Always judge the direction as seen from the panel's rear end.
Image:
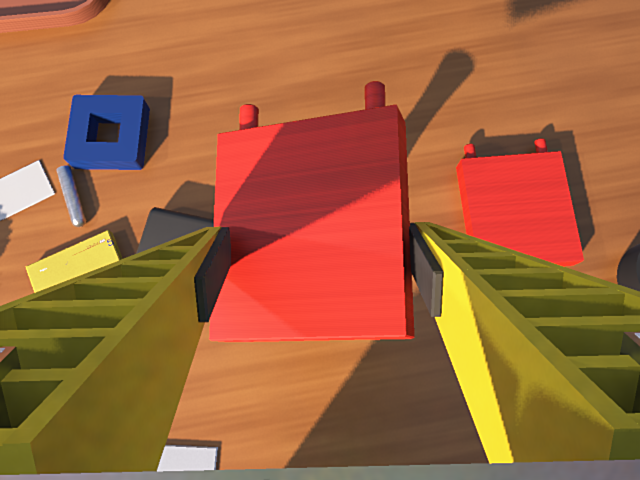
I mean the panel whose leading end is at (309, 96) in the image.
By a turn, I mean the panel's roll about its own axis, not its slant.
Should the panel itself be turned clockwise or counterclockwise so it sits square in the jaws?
clockwise
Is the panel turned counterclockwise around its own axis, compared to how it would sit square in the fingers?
yes
